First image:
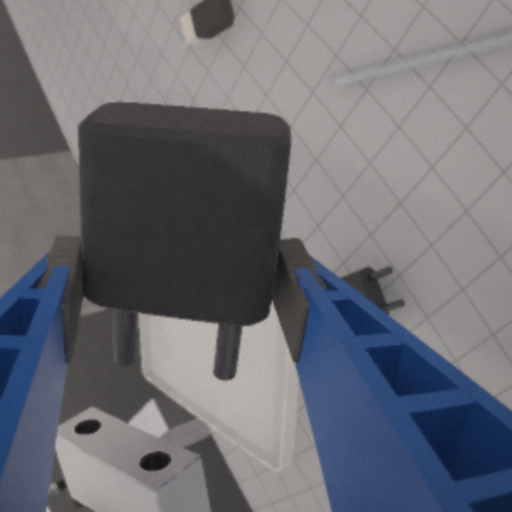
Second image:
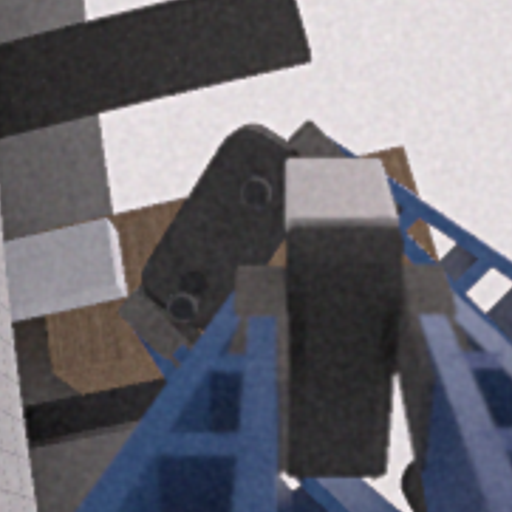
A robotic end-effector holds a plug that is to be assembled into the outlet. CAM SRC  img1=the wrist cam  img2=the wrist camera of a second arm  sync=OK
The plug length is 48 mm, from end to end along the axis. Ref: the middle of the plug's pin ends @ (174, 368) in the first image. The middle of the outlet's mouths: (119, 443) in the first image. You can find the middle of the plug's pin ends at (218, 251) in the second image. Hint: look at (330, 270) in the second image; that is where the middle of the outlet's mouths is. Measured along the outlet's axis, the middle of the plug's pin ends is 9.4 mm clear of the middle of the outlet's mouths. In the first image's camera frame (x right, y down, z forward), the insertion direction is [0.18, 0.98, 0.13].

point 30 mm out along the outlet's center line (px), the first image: (83, 296)
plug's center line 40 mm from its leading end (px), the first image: (184, 168)
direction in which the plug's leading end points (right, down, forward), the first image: [-0.02, 0.94, 0.33]
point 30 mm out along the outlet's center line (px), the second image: (321, 181)
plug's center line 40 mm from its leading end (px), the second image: (234, 213)
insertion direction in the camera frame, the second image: [0.00, 0.36, -0.93]
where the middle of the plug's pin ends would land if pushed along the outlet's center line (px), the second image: (213, 284)
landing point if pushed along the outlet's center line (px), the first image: (182, 408)
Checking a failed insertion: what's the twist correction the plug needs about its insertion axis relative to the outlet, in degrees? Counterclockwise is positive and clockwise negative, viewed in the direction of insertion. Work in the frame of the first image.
-33°
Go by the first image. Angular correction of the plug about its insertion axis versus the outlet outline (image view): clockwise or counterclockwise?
clockwise
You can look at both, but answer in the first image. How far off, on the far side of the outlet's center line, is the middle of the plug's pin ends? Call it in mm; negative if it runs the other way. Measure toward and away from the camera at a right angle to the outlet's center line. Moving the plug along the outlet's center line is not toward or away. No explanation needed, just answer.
7.3
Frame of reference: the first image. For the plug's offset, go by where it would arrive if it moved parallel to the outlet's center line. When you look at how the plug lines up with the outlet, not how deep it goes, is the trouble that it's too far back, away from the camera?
Yes
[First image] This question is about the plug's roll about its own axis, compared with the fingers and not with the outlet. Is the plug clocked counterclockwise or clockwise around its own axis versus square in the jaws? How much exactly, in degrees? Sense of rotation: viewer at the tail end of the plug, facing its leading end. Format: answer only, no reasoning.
clockwise, 13 degrees
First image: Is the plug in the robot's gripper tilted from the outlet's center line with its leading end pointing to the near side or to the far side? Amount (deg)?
far side, 13 degrees
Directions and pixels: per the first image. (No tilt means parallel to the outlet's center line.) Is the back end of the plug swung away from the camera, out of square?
No
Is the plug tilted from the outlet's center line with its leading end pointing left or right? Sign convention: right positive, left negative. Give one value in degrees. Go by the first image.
-10
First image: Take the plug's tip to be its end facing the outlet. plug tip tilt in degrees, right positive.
-10
